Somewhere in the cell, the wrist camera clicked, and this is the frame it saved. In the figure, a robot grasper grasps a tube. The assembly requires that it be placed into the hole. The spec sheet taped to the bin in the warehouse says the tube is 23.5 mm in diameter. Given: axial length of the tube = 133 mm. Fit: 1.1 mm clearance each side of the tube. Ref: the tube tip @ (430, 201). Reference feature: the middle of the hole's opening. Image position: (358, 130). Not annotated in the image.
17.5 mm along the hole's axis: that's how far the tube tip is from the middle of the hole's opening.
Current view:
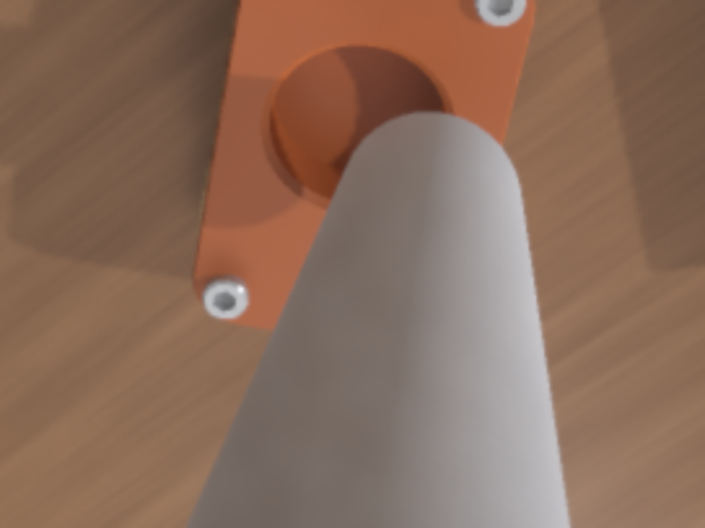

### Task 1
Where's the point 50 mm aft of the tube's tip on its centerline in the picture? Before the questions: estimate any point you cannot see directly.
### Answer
(410, 341)
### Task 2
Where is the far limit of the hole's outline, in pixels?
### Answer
(361, 207)
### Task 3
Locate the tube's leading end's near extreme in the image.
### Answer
(428, 112)
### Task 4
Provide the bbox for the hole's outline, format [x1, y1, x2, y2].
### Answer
[268, 49, 447, 207]
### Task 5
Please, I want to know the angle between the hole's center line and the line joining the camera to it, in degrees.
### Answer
29 degrees
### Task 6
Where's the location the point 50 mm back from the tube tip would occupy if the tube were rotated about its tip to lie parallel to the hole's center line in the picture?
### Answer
(456, 493)
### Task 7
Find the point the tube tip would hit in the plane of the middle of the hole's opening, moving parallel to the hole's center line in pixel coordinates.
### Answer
(424, 135)
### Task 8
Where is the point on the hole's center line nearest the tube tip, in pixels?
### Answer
(357, 195)
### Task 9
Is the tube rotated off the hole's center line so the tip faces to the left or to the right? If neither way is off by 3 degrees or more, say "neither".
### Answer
Right
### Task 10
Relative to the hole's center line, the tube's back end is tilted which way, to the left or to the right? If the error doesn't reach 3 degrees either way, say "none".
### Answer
Left
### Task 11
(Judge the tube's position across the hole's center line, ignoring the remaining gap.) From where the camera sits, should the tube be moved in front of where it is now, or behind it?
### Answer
in front
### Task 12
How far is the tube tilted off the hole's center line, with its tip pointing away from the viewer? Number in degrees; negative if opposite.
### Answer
18
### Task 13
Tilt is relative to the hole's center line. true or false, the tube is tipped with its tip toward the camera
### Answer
false
